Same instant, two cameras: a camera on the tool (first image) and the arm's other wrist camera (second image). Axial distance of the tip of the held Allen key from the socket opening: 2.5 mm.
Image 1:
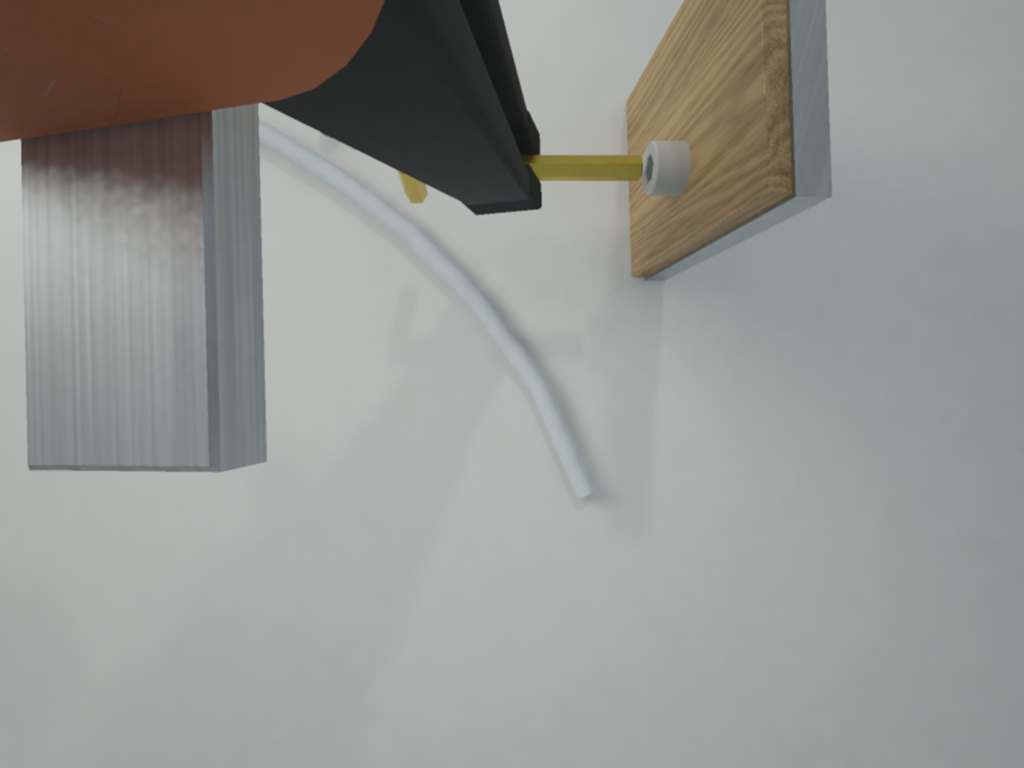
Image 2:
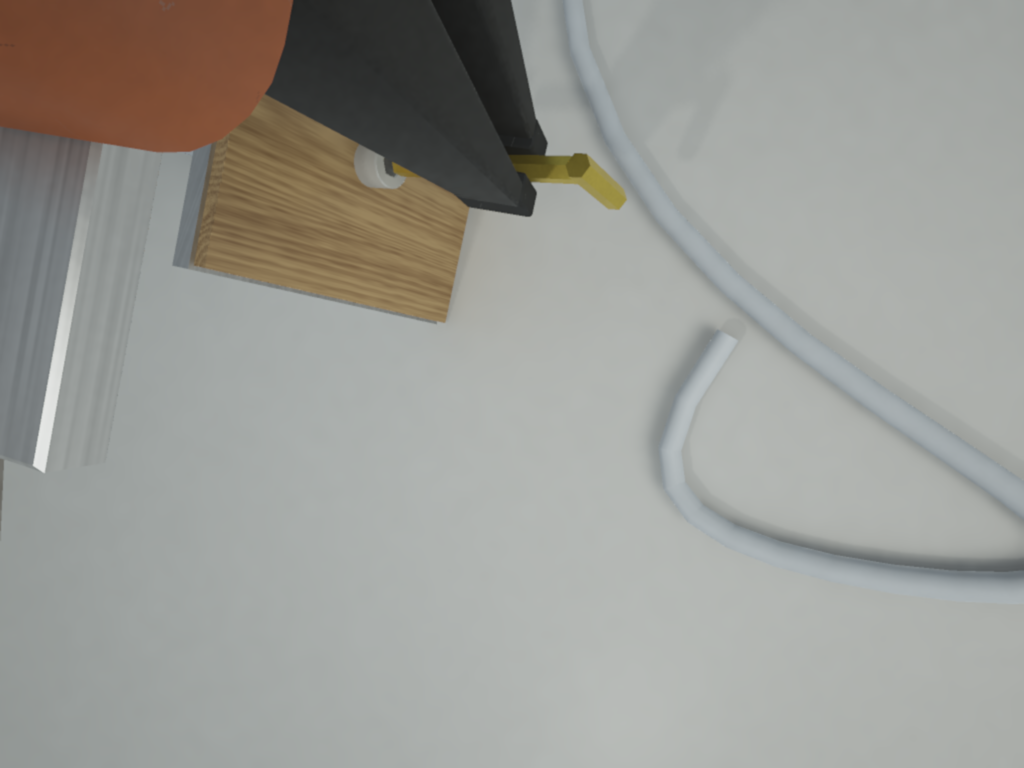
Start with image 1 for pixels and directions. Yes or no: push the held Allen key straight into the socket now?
Yes. It's lined up and straight, so slide it straight in.

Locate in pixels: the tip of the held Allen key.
[640, 168]

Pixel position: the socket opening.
[648, 168]

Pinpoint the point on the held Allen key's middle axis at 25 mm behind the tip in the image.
[549, 168]

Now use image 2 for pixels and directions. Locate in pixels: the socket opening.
[392, 164]

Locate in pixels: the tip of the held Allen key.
[398, 164]

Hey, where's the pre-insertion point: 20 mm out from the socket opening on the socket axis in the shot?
[443, 166]

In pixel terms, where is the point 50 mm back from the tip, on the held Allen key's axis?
[541, 169]

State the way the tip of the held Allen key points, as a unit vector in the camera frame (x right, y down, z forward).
[-0.84, -0.20, 0.51]

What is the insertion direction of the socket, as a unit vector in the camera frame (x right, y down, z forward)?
[-0.84, -0.21, 0.51]

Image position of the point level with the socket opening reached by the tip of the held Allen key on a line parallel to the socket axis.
[392, 164]

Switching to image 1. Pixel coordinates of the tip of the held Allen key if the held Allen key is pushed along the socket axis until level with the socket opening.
[648, 168]
